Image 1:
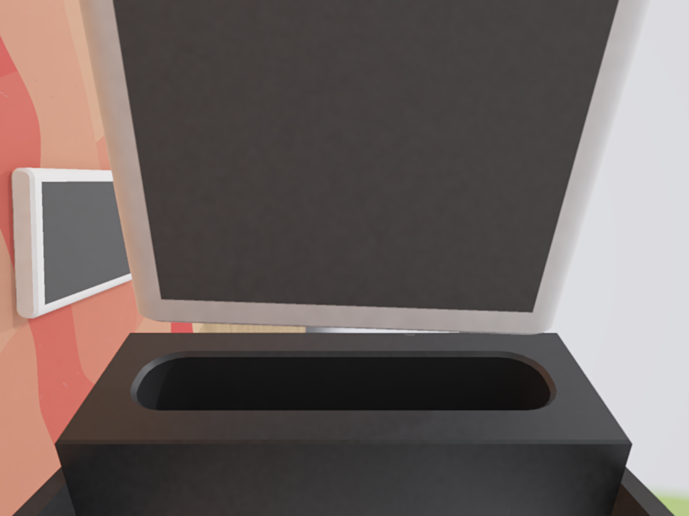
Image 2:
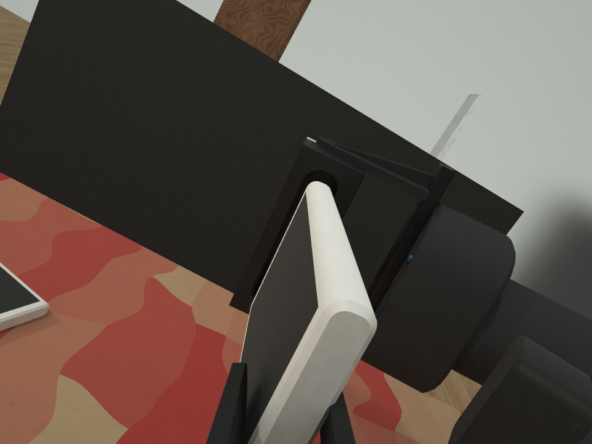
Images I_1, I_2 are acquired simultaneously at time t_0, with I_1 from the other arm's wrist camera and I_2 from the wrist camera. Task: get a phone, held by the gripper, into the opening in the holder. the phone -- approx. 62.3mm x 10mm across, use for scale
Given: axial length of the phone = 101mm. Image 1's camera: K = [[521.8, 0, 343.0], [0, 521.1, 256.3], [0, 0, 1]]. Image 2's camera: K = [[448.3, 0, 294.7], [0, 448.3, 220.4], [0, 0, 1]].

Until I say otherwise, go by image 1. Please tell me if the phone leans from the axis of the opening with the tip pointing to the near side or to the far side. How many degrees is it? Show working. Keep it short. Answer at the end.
If it were straight, the phone would be seen about 59° from end-on
It's seen about 54° from end-on
Its back end leans 59 - 54 = 5° to the near side, so its tip points to the far side
Answer: 5° to the far side
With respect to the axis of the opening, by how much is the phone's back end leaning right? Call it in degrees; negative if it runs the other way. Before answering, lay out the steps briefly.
Tip at (346,313)
30 mm back along its center line: (357,119)
If it were straight, that would be at (347,114)
The difference has a component of 10.0 px right
At about 7.86 px/mm, that's 10.0 / 7.86 = 1.3 mm
Its back end leans asin(1.3 / 30) = 2° that way, so its tip points left
Answer: +2
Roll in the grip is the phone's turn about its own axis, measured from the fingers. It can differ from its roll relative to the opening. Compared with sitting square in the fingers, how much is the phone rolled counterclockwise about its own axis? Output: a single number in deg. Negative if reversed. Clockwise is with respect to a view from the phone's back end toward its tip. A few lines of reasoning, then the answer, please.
Across its tip, its midline runs from (152,306) to (537,320)
Square in the fingers, that would run from (142,356) to (504,280)
So it's rolled about 22° clockwise
Answer: -22
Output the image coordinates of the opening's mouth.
(343,378)
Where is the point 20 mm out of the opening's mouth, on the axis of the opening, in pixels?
(343,267)
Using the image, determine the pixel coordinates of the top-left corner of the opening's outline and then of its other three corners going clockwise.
(154,353), (532,353), (562,407), (124,407)
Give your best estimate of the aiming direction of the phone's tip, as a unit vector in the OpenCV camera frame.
[-0.04, 0.86, 0.50]
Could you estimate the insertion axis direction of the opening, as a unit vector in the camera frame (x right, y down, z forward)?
[0.00, 0.91, 0.42]
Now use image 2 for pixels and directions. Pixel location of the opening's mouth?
(293,243)
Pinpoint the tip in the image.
(289,252)
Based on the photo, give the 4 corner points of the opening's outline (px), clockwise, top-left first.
(310,167), (341,181), (276,312), (248,299)
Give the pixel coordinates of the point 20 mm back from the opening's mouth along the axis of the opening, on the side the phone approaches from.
(287,260)
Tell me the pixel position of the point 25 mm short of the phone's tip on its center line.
(288,277)
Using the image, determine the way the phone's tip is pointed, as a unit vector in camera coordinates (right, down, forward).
[0.00, -0.29, 0.96]
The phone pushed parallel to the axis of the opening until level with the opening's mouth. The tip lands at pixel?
(292,242)
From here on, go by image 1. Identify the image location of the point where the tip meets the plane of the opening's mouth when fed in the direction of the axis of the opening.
(346,376)
